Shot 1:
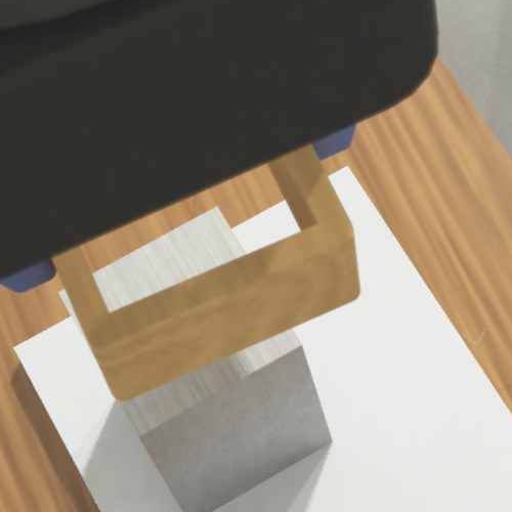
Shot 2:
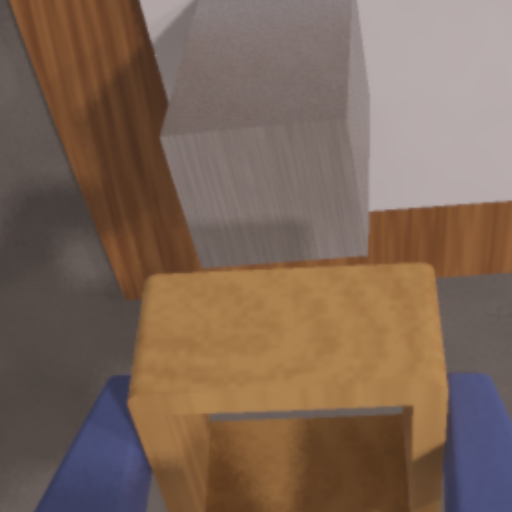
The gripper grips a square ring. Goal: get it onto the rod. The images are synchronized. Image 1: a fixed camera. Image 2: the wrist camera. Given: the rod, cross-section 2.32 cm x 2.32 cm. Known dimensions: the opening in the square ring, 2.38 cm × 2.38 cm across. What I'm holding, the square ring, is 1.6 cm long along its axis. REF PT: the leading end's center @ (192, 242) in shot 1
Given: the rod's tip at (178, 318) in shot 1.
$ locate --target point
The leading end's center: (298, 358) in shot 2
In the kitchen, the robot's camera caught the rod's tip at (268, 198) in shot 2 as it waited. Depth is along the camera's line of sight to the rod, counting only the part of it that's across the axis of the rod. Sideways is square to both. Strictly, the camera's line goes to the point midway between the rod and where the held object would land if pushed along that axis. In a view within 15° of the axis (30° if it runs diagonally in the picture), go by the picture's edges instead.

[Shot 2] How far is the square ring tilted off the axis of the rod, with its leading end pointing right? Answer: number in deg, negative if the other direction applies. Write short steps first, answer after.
Leading end at (298, 358)
10 mm back along its center line: (298, 430)
If it were straight, that would be at (293, 430)
The difference has a component of 4.3 px right
At about 9.29 px/mm, that's 4.3 / 9.29 = 0.5 mm
Its back end leans asin(0.5 / 10) = 3° that way, so its leading end points left
Answer: -3
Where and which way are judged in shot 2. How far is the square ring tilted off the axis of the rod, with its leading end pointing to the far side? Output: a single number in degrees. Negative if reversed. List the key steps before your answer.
If it were straight, the square ring would be seen about 51° from end-on
It's seen about 52° from end-on
Its back end leans 52 - 51 = 1° to the far side, so its leading end points to the near side
Answer: -1
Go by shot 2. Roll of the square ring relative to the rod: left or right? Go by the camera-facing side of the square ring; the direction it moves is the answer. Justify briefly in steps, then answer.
Across its leading end, its midline runs from (168, 363) to (431, 352)
Matched to the rod, that would run from (170, 370) to (430, 344)
So it's rolled about 5° right
Answer: right
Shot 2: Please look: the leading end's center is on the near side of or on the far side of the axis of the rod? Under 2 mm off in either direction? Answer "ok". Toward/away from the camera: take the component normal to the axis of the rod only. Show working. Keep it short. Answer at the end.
Shot 2: leading end at (298, 358), rod at (268, 198)
Shot 1: leading end at (192, 242), rod at (178, 318)
Let g be the gap along the axis, d the offset away from shot 2's camera, and s the offset to the right in shot 2
s ≈ 5.4 mm
In shot 2 it looks 17.6 mm out along the axis: 0.67 g + 0.74 d - 0.02 s = 17.6
In shot 1 it looks 7.3 mm out along the axis: 0.44 g - 0.89 d - 0.14 s = 7.3
Solving: g = 23.6 mm, d = 2.6 mm
Answer: far side
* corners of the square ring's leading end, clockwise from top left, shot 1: (23, 189), (261, 92), (365, 297), (116, 406)
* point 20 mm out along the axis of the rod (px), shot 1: (147, 250)
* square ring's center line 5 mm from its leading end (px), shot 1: (186, 223)
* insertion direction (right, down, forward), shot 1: [0.03, 0.45, 0.89]
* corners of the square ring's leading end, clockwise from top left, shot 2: (142, 273), (434, 260), (428, 427), (189, 436)
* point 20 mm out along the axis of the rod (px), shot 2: (254, 315)
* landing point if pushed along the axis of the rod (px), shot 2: (308, 217)
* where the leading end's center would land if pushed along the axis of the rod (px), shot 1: (224, 323)
